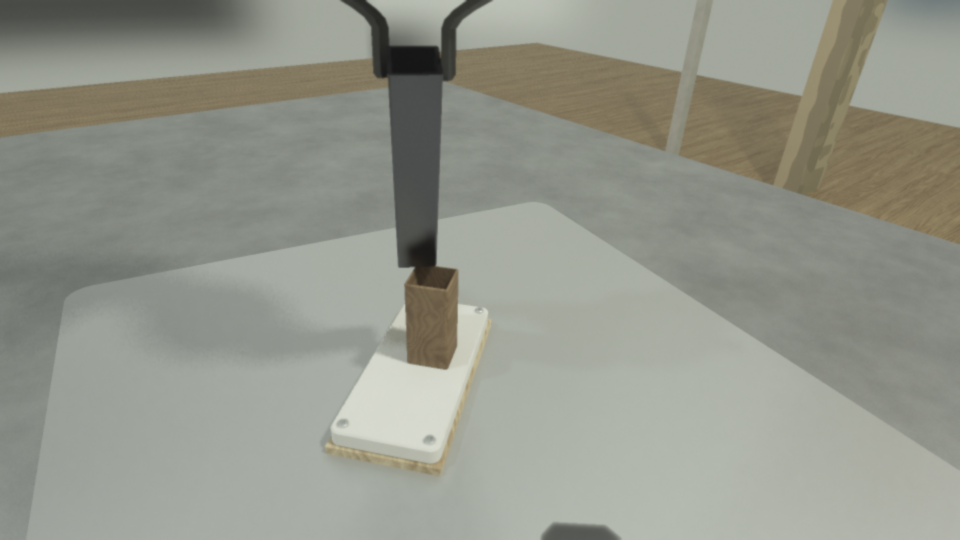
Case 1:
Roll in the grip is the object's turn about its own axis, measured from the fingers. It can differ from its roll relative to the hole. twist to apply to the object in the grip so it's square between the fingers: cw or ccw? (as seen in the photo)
cw
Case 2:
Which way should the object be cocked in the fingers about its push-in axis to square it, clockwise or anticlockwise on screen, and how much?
clockwise, 19°
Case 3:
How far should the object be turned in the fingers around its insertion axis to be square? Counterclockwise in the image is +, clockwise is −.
-19°
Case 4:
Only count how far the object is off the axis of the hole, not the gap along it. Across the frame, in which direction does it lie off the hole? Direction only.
left
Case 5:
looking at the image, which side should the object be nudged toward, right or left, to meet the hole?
right
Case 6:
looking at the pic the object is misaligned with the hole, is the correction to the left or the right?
to the right
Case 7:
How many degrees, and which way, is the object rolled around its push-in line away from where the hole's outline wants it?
21° counterclockwise.
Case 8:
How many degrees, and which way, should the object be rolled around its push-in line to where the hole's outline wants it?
21° clockwise.
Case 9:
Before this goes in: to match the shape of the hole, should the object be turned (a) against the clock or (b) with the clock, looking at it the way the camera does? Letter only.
b
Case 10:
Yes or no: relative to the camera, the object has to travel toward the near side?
Yes
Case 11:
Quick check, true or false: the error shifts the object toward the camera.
False
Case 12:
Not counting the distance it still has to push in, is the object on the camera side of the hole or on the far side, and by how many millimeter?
On the far side, 15.0 mm.
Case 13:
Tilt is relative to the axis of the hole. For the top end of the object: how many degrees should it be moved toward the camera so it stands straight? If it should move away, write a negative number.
-21°
